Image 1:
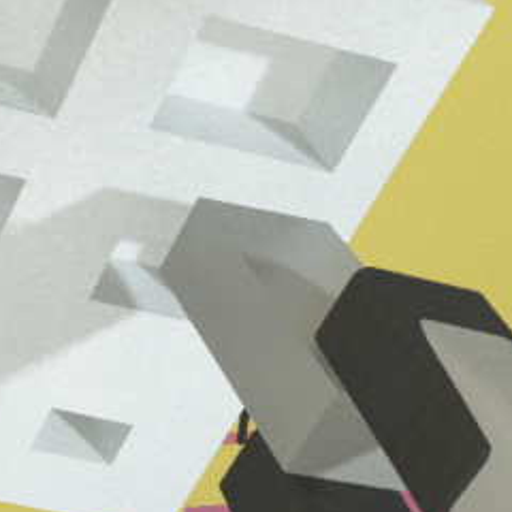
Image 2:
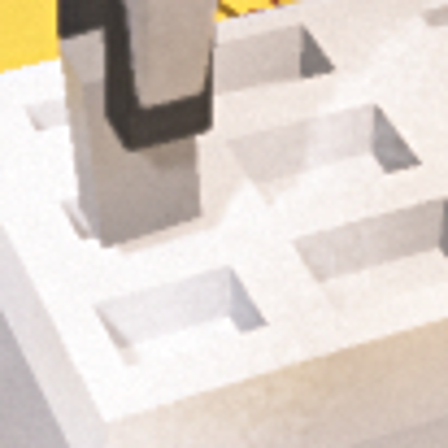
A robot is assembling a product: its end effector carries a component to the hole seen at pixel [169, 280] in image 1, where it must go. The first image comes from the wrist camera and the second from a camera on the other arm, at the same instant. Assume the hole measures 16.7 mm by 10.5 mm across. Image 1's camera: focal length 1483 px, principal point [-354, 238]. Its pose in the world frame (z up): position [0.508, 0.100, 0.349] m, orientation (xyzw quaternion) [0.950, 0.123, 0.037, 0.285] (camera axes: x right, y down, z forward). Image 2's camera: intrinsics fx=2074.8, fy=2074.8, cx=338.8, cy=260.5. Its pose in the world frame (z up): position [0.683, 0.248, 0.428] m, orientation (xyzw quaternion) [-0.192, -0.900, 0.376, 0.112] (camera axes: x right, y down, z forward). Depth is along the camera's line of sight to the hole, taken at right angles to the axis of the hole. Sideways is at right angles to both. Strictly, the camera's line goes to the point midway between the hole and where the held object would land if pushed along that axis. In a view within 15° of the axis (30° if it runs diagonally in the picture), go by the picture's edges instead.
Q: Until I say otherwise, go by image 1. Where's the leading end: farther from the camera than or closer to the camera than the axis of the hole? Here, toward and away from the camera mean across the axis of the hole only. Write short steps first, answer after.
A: Image 1: leading end at [242, 246], hole at [169, 280]
Image 2: leading end at [140, 212], hole at [118, 207]
Let g be the gap along the axis, d the offset away from image 1's camera, and s the offset to the right in image 1
s ≈ 9.0 mm
In image 1 it looks 0.0 mm out along the axis: 0.64 g + 0.77 d - 0.03 s = 0.0
In image 2 it looks 3.4 mm across the axis (right is positive): -0.93 d - 0.36 s = 3.4
Solving: g = 9.0 mm, d = -7.1 mm
So: Closer

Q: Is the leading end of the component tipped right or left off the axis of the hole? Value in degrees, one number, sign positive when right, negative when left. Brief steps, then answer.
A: Leading end at [242, 246]
20 mm back along its center line: [322, 356]
If it were straight, that would be at [309, 355]
The difference has a component of 11.8 px right
At about 10.47 px/mm, that's 11.8 / 10.47 = 1.1 mm
Its rear end leans asin(1.1 / 20) = 3° that way, so its leading end points left
So: -3

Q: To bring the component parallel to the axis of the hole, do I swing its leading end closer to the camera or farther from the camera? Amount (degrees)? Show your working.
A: Leading end at [242, 246]
20 mm back along its center line: [322, 356]
If it were straight, that would be at [309, 355]
The difference has a component of 6.4 px farther from the camera
At about 7.32 px/mm, that's 6.4 / 7.32 = 0.9 mm
Its rear end leans asin(0.9 / 20) = 3° that way, so its leading end points closer to the camera
So: 3° farther

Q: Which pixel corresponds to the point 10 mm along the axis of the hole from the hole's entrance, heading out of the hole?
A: [194, 329]

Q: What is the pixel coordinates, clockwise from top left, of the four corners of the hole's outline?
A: [124, 230], [251, 260], [212, 327], [88, 299]

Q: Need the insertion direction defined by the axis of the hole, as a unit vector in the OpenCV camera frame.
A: [0.00, -0.55, 0.83]

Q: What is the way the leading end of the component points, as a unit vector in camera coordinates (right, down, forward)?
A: [-0.07, -0.55, 0.83]

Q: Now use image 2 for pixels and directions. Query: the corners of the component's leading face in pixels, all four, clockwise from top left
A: [78, 207], [176, 176], [201, 217], [102, 250]

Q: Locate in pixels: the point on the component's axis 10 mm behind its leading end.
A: [135, 165]

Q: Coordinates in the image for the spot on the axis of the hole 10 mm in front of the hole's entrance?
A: [117, 161]

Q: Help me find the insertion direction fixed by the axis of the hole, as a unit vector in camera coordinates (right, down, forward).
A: [-0.06, 0.72, 0.69]

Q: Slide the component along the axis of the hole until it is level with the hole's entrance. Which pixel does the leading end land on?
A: [140, 254]

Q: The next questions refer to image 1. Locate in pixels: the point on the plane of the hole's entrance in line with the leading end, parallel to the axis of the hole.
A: [217, 204]
